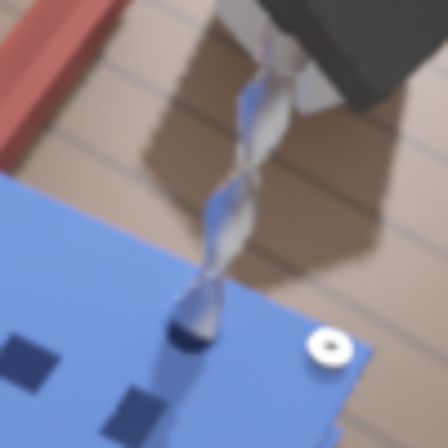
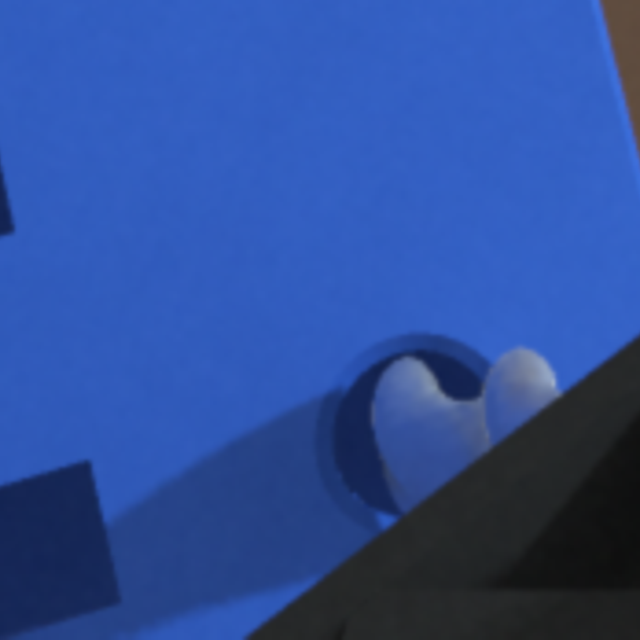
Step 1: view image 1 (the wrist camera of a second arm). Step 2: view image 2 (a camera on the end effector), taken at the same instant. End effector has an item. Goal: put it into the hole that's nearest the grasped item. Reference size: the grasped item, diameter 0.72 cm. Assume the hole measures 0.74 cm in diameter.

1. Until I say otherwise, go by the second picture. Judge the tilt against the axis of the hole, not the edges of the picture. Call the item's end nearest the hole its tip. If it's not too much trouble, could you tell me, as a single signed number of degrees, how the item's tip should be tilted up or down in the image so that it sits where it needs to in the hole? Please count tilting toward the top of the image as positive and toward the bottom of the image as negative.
+4°
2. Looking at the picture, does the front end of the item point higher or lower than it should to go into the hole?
lower
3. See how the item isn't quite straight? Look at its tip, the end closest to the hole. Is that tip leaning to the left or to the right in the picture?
Left
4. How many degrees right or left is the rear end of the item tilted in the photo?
12° right.
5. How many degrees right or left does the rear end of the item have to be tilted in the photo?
12° left.
